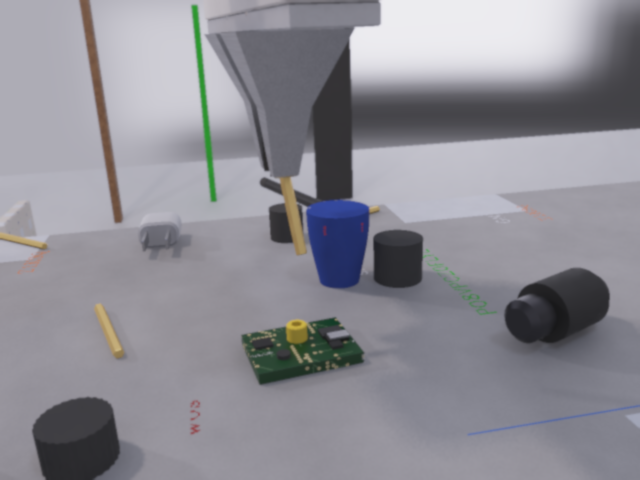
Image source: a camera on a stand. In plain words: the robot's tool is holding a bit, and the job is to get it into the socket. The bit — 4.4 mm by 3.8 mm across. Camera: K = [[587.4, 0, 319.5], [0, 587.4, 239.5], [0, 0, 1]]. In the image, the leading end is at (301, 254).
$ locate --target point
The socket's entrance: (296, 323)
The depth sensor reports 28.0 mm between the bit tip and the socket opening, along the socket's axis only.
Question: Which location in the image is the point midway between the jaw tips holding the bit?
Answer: (279, 172)
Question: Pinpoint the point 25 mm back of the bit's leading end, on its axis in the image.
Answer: (287, 188)
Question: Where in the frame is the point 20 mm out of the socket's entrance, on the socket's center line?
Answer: (293, 276)
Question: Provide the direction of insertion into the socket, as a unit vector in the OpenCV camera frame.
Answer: [0.03, 0.94, 0.33]
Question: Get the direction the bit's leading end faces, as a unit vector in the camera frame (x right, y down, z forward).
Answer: [0.21, 0.98, 0.03]
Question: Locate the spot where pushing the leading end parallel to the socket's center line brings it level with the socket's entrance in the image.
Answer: (305, 322)
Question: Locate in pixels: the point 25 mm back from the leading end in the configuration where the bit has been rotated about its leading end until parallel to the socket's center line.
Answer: (298, 189)
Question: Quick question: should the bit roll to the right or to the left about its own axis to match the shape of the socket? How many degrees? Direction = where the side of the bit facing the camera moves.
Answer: Can't tell exactly from this view: somewhere between 10° left and 30° right. I'd look again from closer, or from another side.
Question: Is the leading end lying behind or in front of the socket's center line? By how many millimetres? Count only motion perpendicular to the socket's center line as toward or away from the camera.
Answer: Behind, 0.9 mm
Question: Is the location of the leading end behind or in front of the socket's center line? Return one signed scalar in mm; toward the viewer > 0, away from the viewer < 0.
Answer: -0.9
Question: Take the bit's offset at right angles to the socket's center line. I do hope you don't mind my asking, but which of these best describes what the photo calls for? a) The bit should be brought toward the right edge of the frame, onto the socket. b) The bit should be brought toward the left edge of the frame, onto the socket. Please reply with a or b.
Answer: b
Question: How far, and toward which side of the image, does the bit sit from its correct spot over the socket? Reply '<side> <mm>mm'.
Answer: right 3.4mm
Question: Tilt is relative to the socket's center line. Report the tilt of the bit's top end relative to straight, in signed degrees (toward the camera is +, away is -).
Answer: -18°
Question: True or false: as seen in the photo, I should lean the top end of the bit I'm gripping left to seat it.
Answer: False
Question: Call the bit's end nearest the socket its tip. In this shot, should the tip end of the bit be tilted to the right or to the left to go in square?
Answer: It should be tilted to the left.
